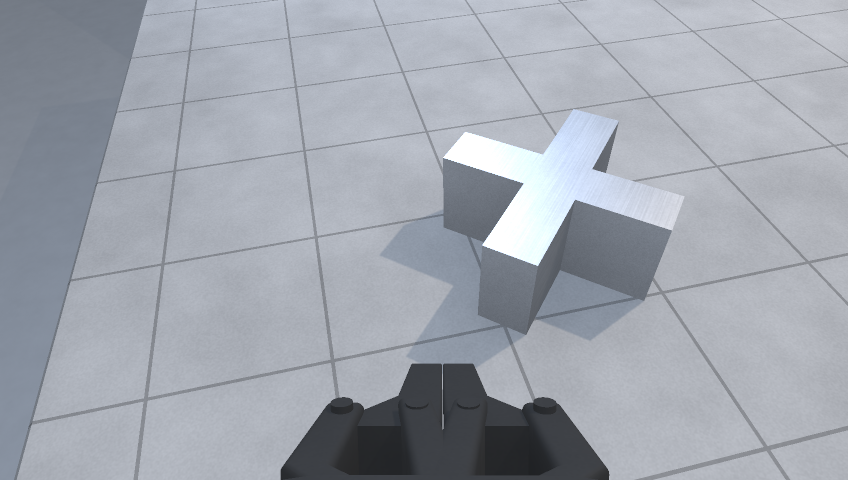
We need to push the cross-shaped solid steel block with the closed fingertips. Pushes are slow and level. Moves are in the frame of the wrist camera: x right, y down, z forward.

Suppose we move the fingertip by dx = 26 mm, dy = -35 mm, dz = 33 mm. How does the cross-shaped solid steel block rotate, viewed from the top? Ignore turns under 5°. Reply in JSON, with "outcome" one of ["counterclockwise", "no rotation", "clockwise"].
{"outcome": "no rotation"}

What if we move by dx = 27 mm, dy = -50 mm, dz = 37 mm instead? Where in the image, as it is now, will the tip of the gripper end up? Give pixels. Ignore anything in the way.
(523, 208)

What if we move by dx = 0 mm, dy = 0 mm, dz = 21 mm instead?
(440, 377)

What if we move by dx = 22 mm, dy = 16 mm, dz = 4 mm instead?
(529, 457)
